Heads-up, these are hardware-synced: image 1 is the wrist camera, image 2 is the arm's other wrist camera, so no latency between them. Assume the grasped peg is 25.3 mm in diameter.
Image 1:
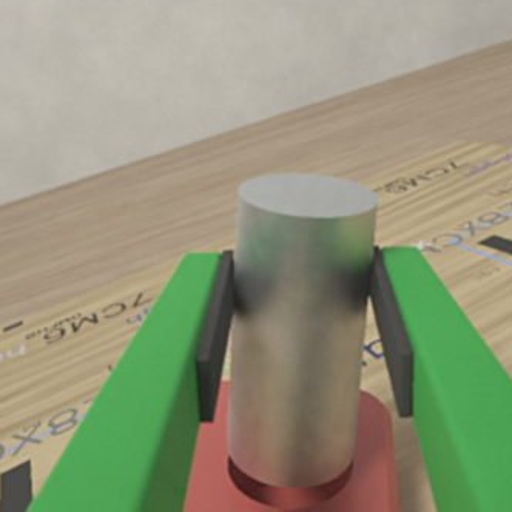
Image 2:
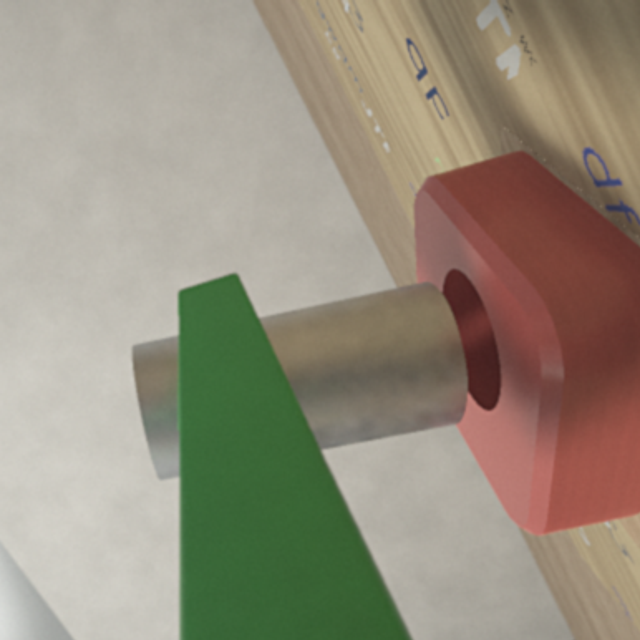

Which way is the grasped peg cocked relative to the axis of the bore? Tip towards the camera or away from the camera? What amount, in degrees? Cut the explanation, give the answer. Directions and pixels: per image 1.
0°
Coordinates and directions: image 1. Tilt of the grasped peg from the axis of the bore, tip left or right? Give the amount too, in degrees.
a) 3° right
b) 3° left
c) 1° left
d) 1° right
b
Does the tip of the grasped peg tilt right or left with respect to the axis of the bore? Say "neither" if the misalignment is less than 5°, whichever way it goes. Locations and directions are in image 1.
neither
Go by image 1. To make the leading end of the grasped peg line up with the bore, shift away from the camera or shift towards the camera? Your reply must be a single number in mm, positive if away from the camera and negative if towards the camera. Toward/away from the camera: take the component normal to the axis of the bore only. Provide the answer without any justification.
+1.6
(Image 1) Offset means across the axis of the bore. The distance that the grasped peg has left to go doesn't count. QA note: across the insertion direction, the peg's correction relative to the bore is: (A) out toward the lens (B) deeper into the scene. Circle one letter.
B
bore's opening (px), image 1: [290, 460]
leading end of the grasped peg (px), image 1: [290, 441]
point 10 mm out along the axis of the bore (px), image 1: [290, 417]
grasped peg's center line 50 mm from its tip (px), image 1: [307, 202]
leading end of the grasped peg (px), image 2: [438, 353]
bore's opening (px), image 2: [469, 340]
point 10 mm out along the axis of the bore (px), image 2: [410, 354]
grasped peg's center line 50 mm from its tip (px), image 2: [157, 410]
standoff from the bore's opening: 5.8 mm
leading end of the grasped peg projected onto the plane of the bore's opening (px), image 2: [473, 344]
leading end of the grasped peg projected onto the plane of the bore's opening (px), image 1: [290, 466]
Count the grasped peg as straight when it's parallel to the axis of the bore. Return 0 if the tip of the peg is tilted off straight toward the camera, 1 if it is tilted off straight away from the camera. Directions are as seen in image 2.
1
